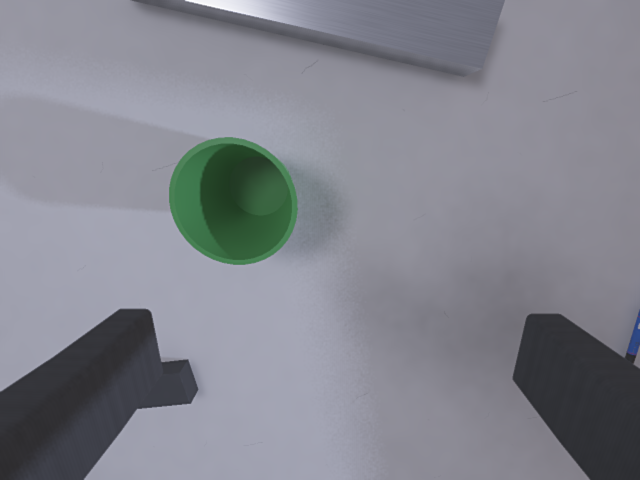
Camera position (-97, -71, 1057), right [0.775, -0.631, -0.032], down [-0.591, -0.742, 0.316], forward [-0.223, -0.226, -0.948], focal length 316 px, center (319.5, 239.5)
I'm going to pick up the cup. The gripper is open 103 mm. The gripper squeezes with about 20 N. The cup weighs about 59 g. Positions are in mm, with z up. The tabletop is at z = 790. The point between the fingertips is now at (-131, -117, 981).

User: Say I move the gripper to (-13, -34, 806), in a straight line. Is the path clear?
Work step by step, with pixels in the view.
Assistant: Path of the gripper's tip: (334, 346) to (394, 5)
Height above the table: 191 mm to 16 mm
After 209 mm, a finger hits the solid steel bar at (473, 36).
Answer: No
